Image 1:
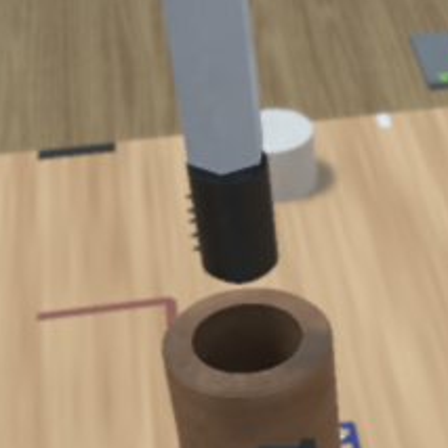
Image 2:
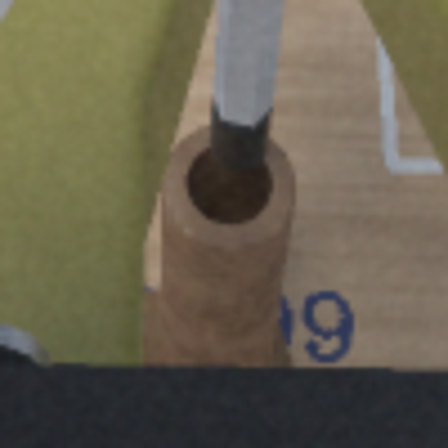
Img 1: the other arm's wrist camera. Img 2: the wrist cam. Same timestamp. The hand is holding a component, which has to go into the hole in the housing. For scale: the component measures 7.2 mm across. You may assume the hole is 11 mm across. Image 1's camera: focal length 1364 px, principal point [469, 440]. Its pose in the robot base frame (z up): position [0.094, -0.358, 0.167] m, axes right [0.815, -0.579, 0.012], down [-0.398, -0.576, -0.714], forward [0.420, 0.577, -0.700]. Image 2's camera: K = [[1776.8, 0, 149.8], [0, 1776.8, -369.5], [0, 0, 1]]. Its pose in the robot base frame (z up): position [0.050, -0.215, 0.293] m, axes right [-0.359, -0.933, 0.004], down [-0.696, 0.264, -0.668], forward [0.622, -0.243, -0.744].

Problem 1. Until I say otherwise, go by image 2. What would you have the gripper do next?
It's lined up and straight, so push it straight in.
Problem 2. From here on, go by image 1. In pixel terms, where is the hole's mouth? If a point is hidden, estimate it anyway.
[247, 337]
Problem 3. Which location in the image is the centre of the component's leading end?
[241, 267]
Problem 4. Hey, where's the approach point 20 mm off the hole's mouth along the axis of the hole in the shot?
[224, 166]
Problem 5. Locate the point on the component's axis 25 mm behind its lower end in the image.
[208, 22]
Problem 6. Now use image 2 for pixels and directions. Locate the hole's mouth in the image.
[229, 183]
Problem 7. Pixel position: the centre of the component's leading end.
[238, 148]
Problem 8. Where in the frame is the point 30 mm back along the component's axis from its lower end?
[249, 25]
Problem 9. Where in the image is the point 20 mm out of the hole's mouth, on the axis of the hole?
[235, 109]
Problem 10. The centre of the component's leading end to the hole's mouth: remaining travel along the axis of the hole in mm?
9.2 mm
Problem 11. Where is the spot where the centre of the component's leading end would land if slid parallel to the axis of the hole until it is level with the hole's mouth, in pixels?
[235, 181]
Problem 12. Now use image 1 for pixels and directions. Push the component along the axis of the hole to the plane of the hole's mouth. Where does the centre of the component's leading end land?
[251, 341]
